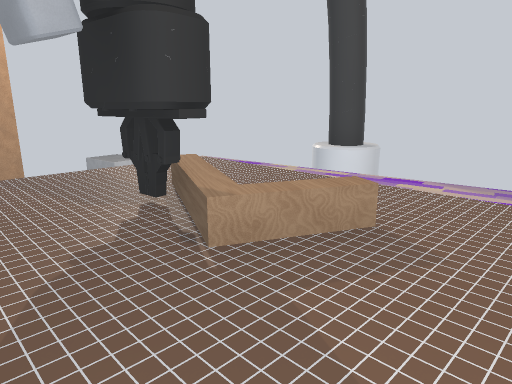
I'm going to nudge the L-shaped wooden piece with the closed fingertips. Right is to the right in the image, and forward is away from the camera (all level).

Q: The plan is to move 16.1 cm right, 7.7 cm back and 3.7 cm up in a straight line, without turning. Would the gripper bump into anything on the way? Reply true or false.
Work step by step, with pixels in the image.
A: Path of the gripper's tip: (153, 194) to (412, 159)
Height above the table: 0.6 cm to 4.4 cm
After 1.5 cm, a finger hits the L-shaped wooden piece at (183, 169).
Answer: true
